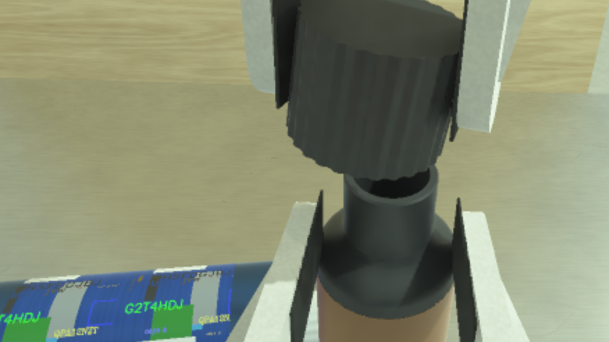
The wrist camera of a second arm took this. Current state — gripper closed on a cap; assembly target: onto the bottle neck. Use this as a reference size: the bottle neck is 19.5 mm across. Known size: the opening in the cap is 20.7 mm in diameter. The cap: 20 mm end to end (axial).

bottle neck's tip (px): [391, 171]
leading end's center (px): [365, 129]
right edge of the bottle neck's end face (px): [438, 173]
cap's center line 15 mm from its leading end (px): [381, 49]
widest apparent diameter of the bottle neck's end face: 96 px
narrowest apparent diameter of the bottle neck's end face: 62 px
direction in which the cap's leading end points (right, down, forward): [-0.18, 0.86, 0.47]
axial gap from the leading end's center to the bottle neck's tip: 19 mm
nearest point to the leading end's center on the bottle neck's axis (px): [395, 93]
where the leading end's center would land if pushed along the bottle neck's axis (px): [364, 212]

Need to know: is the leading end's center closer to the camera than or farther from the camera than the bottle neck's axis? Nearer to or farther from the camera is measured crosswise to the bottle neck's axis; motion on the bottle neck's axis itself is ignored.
closer

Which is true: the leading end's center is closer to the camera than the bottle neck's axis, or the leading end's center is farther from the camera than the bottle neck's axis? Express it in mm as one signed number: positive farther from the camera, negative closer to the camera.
-12

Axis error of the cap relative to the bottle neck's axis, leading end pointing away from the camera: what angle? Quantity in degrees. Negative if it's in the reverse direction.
-3

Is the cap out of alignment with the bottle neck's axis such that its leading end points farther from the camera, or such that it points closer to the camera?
closer

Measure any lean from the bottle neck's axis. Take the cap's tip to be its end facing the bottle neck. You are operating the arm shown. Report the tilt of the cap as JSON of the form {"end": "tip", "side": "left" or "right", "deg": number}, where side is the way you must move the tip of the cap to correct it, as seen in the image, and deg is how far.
{"end": "tip", "side": "right", "deg": 8}
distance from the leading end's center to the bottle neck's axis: 13 mm
